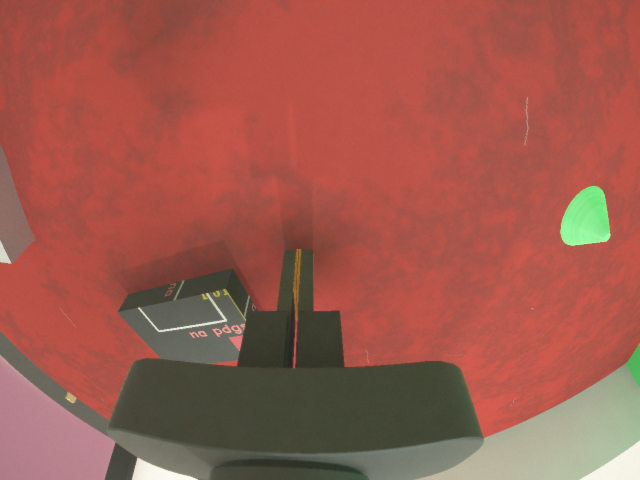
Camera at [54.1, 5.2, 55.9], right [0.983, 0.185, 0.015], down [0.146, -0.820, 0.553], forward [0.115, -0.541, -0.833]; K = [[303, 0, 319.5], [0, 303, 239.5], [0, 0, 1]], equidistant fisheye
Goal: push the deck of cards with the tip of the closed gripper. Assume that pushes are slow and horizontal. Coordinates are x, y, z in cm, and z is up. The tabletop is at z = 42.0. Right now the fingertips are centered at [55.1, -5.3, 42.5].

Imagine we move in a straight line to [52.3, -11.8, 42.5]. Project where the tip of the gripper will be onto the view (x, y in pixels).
[247, 329]

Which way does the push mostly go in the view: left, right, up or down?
down

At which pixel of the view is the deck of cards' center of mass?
[194, 325]

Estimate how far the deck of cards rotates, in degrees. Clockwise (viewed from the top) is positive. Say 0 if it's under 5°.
21

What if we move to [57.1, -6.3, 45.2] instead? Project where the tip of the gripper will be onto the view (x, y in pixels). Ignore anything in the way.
[332, 315]

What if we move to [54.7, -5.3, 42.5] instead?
[291, 262]

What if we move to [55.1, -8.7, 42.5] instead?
[292, 305]
